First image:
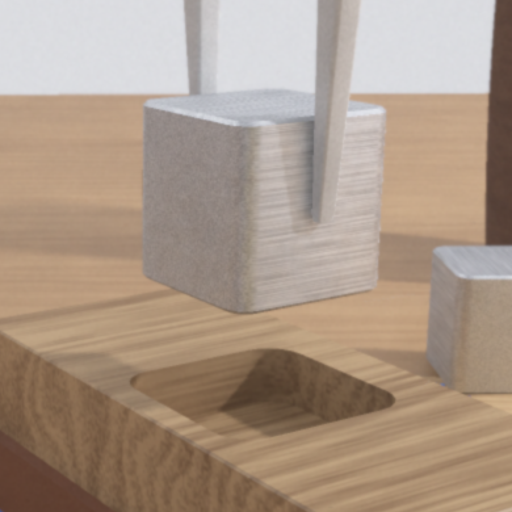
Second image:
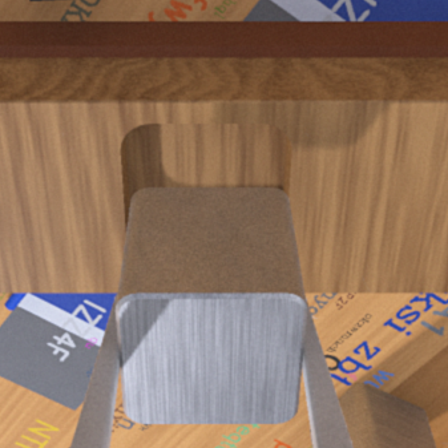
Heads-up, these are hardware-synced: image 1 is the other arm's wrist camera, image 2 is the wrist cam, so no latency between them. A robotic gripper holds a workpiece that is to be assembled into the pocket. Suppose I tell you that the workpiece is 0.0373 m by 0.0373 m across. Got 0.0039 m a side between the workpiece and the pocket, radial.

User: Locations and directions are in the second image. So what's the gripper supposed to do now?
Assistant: It's lined up and straight, so guide it straight in.
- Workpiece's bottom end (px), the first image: (257, 282)
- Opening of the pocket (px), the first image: (260, 389)
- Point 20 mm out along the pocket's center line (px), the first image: (262, 299)
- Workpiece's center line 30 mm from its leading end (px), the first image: (261, 139)
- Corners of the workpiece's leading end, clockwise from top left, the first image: (139, 275), (272, 252), (380, 289), (239, 316)
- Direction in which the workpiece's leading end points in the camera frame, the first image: [0.01, 0.96, 0.28]
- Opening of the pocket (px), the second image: (206, 195)
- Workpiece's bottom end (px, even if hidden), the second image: (209, 248)
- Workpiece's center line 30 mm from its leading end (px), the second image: (210, 338)
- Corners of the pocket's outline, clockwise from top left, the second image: (118, 123), (293, 123), (284, 260), (127, 260)
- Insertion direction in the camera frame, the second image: [0.00, -0.52, 0.86]
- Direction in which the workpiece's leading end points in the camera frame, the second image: [0.00, -0.52, 0.86]
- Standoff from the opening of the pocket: 23.7 mm
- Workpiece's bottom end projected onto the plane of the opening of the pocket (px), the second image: (209, 193)
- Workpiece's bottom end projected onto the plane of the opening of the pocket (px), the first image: (254, 389)

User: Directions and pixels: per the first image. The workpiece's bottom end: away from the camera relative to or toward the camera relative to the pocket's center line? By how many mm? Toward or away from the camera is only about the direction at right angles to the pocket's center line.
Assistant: Away, 0.2 mm
